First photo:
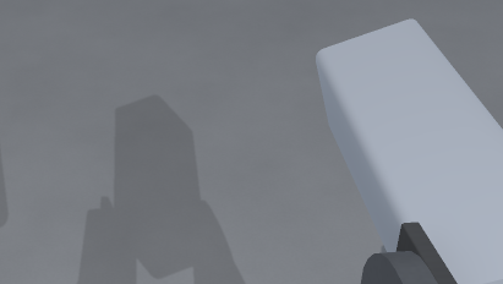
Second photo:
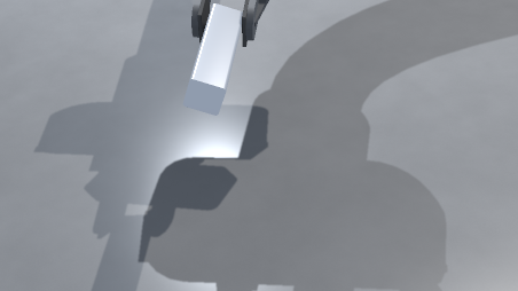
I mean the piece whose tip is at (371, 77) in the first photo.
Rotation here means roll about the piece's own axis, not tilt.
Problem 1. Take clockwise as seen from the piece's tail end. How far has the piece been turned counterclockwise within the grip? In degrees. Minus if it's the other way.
16

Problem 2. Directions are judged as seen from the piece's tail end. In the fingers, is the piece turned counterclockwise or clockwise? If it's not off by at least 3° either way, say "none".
Counterclockwise

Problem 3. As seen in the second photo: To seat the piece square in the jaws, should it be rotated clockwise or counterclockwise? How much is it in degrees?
Counterclockwise, 16°

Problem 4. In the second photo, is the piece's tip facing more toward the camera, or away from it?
Toward
